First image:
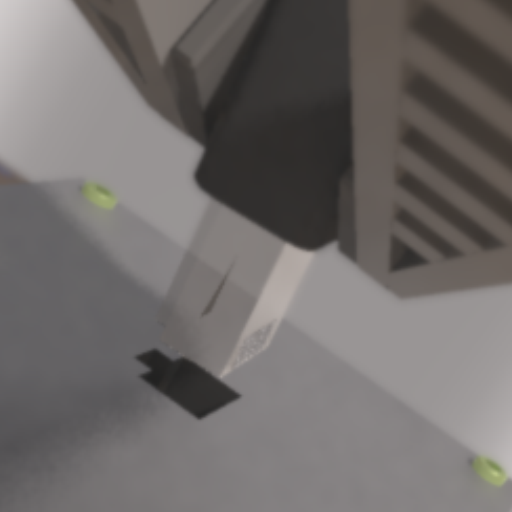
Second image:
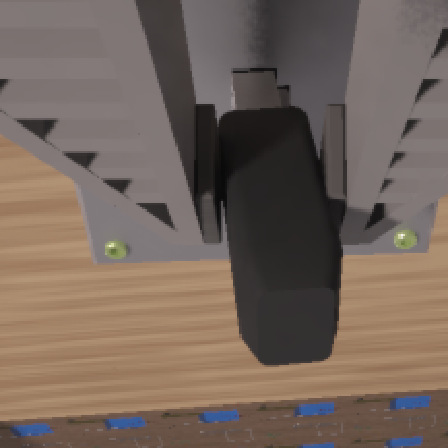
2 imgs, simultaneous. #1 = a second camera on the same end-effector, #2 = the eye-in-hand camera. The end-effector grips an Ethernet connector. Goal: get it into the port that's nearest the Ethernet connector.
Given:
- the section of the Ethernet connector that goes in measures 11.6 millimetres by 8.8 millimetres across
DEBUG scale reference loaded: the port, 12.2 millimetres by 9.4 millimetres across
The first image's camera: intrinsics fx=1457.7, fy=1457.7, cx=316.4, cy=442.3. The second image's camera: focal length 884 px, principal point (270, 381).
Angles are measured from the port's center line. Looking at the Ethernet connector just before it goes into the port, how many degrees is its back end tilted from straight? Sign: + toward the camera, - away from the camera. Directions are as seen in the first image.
+5°
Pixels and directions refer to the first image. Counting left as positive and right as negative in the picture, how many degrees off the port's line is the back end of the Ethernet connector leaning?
5°
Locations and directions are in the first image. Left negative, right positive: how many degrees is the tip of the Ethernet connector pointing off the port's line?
5°
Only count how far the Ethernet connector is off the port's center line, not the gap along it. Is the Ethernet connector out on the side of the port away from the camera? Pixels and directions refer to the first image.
No
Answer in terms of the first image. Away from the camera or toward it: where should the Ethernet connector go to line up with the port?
Away from it
